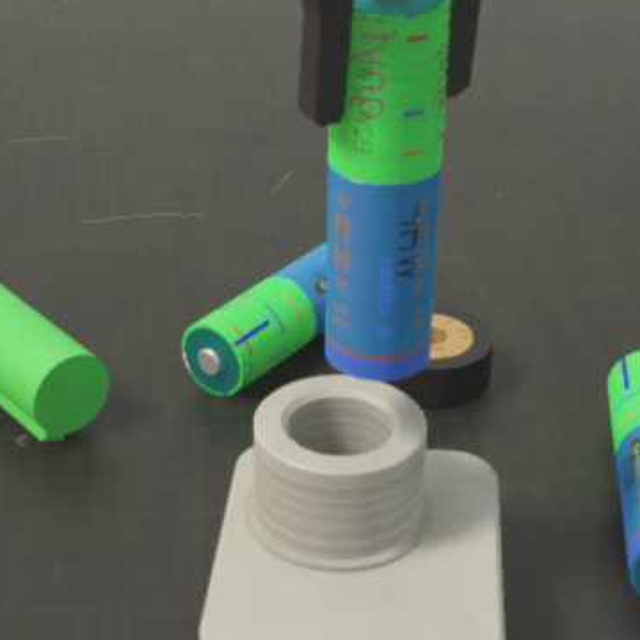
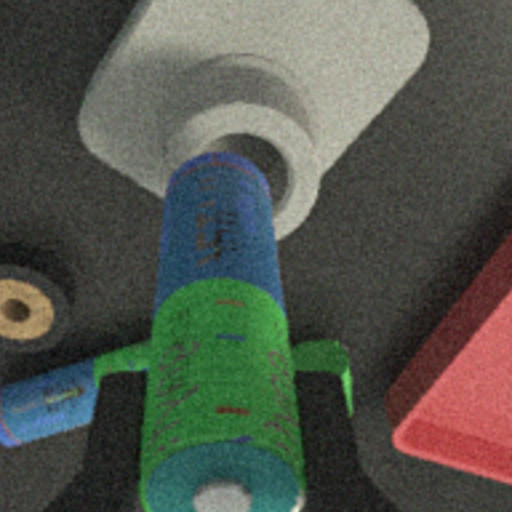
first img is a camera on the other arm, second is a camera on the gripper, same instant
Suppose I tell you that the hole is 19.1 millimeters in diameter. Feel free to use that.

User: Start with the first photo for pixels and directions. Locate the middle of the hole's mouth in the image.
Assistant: [340, 420]

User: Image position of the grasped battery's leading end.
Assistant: [377, 353]

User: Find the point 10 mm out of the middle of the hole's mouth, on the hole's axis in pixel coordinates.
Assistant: [341, 373]

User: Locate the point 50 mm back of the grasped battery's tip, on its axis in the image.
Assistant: [387, 86]

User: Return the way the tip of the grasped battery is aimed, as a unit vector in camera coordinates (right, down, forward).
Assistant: [-0.01, 0.88, 0.47]

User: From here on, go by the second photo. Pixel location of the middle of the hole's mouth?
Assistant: [239, 182]

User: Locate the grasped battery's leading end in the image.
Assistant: [217, 200]

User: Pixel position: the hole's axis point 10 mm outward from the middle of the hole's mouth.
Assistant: [240, 209]

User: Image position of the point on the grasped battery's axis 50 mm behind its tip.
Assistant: [220, 399]

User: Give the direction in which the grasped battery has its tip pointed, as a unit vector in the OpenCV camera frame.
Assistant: [-0.01, -0.66, 0.75]

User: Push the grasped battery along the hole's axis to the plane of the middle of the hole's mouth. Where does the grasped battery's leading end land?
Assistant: [217, 159]

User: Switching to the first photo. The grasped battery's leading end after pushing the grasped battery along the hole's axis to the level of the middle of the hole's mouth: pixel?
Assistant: [374, 427]

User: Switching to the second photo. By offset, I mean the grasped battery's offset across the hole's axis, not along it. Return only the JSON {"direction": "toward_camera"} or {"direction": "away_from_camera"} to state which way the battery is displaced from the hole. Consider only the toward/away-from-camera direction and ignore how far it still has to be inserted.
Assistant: {"direction": "toward_camera"}

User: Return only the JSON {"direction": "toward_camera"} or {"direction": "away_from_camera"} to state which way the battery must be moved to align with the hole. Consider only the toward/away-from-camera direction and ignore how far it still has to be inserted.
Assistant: {"direction": "away_from_camera"}

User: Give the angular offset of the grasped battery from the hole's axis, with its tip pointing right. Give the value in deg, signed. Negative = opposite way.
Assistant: -1

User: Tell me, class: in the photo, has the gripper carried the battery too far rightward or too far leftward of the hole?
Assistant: It has carried it too far leftward.

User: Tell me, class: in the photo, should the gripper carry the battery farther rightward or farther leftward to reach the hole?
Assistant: It should carry it farther rightward.

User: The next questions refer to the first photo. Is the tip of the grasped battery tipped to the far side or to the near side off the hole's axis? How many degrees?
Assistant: Far side, 1 degree

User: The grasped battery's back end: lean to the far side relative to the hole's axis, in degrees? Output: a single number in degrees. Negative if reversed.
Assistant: -1
